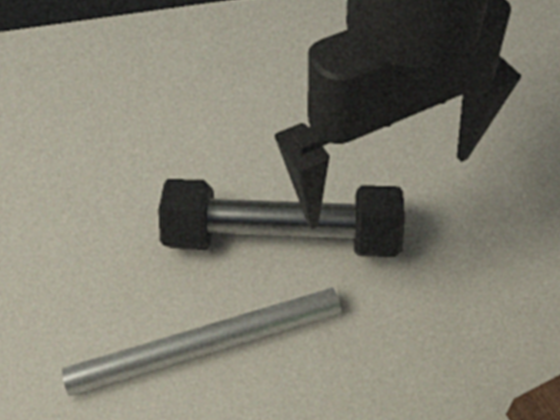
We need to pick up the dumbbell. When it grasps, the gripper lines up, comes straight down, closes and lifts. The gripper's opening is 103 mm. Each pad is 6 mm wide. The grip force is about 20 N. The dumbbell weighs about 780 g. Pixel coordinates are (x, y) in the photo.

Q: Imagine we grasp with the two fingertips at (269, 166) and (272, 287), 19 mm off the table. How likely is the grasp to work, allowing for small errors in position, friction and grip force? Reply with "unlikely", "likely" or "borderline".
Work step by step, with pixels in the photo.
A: Way in: clear.
The fingers overlap it by 15 mm from their tips.
Width at the pads: 24 mm
Once gripped, the pads press on it about 5° from head-on.
Weight: about 780 g
Center of mass: (282, 218), 8 mm horizontally from the middle of where it's gripped
The pads can hold that.
Answer: likely
